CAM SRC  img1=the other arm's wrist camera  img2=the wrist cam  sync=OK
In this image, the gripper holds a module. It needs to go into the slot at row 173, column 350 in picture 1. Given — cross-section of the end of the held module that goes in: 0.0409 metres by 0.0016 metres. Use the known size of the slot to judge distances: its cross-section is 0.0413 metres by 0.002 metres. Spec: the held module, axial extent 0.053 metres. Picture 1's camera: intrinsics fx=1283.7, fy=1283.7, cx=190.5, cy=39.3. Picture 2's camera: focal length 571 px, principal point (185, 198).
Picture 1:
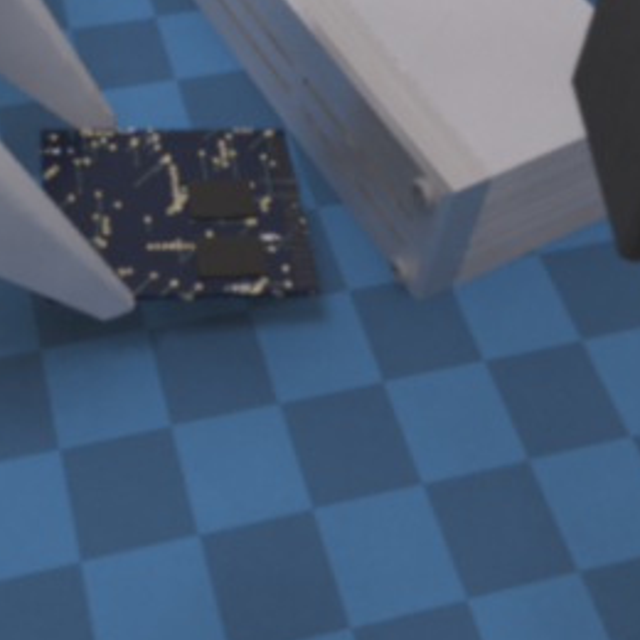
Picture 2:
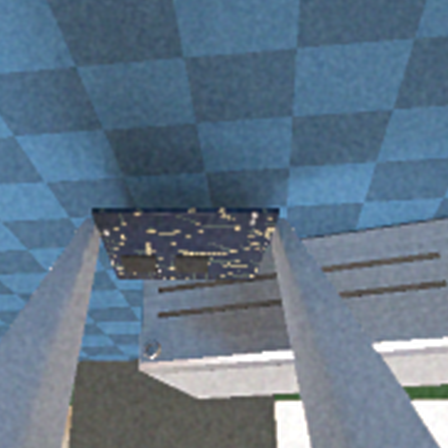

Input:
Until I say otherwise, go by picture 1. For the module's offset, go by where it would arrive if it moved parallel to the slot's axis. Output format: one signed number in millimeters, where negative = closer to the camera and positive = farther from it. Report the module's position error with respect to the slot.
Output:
-5
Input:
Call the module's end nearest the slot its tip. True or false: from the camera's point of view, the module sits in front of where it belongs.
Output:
True
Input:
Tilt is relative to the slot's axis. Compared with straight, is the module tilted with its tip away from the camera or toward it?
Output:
It's tilted with its tip toward the camera.
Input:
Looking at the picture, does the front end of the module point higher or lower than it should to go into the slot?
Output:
lower
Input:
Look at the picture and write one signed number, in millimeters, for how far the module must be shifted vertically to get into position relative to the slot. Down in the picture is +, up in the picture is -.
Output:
-3 mm
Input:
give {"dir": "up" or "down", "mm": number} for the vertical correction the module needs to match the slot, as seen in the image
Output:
{"dir": "up", "mm": 3}
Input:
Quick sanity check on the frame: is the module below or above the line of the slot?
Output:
Below
